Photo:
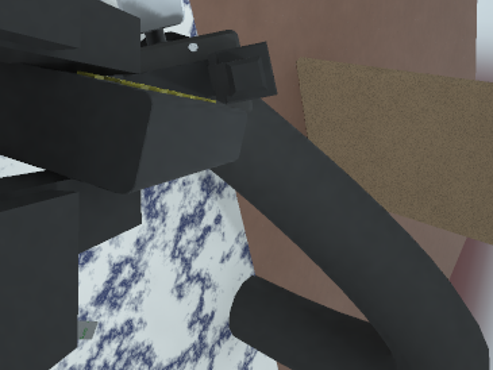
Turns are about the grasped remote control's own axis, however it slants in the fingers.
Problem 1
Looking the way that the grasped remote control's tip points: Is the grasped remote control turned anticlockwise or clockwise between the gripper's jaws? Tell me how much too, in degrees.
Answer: 13° clockwise
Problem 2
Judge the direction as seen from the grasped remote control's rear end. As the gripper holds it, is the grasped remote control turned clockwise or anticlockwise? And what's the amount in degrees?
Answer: 13° clockwise
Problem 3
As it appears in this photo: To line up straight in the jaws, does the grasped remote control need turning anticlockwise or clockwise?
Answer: Anticlockwise
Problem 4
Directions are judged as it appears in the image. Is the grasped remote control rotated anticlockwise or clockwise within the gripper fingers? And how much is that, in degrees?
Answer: 13° clockwise
